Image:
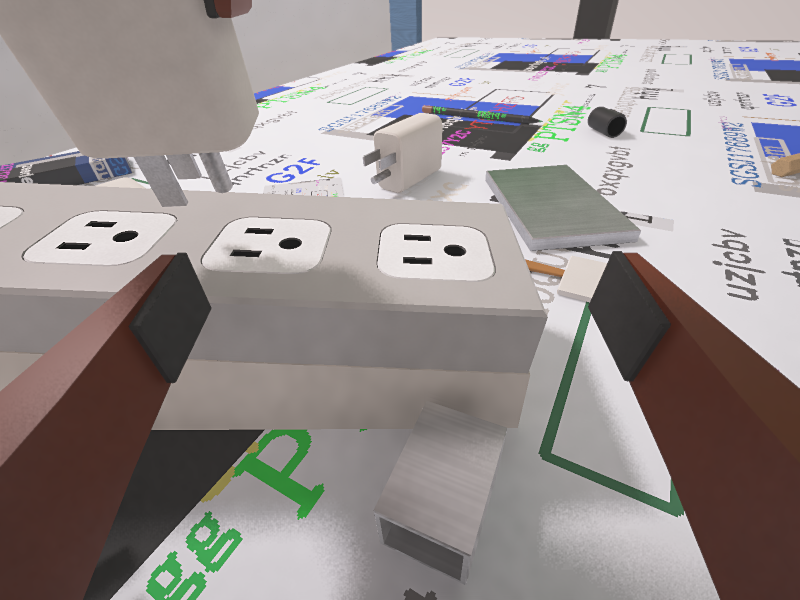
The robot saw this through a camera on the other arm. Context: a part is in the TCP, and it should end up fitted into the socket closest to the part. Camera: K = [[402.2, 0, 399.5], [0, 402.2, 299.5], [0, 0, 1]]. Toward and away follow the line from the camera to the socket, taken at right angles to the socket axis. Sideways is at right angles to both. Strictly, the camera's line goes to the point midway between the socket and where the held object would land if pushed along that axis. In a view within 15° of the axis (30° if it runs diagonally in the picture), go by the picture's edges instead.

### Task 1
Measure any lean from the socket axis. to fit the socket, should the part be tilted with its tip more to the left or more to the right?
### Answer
left

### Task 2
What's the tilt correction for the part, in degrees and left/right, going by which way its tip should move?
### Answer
7.6° left

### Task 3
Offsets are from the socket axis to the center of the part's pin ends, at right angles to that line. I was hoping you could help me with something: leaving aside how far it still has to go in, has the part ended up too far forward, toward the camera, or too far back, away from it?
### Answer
back

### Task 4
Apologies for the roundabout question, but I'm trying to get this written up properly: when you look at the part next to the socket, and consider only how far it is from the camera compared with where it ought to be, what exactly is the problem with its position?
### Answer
It's too far from the camera

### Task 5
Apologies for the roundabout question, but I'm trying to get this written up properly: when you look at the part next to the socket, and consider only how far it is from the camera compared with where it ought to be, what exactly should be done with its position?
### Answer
Move it closer to the camera

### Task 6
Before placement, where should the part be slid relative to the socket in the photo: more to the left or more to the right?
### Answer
It should be slid more to the right.

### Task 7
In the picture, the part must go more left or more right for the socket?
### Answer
More right

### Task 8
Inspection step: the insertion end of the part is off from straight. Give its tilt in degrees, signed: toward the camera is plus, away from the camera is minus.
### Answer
-7.9°

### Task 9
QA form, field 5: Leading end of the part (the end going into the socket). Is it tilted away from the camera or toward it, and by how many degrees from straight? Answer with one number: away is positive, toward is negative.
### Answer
7.9°

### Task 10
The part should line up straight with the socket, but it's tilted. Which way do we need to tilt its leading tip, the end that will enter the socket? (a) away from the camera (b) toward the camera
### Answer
b

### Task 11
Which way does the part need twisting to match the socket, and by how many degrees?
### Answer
Clockwise, 4.0°

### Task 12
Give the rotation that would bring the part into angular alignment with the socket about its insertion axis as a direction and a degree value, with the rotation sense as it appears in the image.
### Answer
clockwise 4.0 deg

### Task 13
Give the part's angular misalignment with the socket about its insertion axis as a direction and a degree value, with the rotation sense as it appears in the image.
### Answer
anticlockwise 4.0 deg
